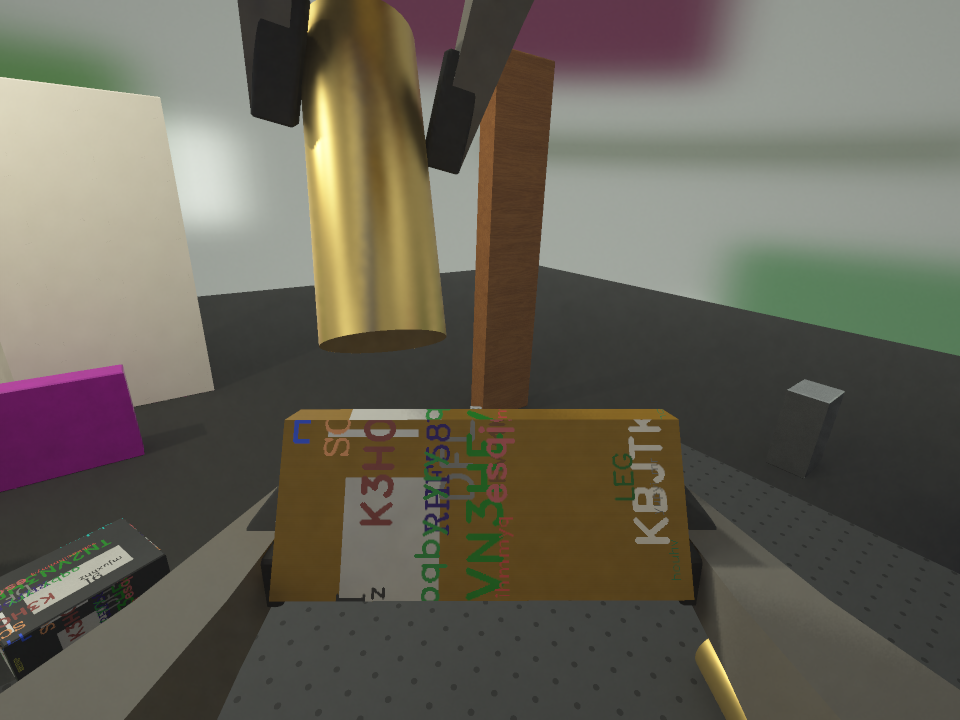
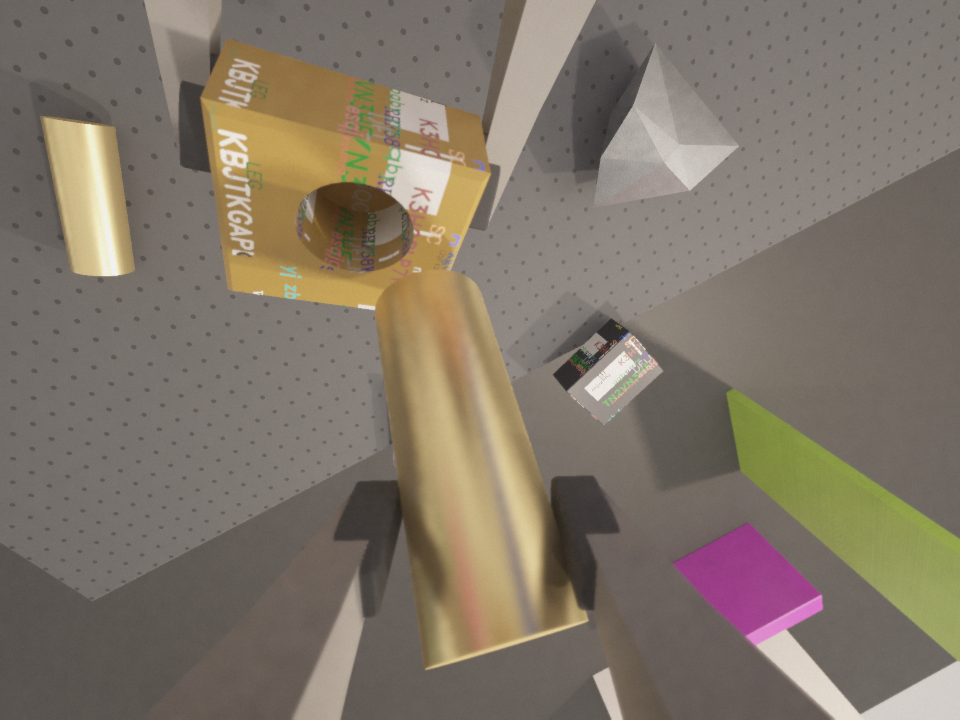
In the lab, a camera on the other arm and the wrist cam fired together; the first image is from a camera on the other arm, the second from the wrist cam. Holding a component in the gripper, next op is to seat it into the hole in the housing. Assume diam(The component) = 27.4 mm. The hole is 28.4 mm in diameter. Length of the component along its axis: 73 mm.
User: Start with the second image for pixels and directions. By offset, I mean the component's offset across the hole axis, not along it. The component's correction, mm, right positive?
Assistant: -18.0 mm

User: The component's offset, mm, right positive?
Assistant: 18.0 mm

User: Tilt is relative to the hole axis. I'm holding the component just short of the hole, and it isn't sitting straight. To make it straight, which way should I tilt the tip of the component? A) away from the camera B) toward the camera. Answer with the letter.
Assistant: B

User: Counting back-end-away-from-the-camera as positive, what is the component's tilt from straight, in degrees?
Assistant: -2.8 degrees

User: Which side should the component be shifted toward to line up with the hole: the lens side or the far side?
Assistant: the lens side

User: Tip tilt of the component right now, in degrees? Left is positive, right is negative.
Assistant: +7.3°

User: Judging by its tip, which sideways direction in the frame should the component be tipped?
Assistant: Right

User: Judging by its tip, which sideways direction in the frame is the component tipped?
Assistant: Left
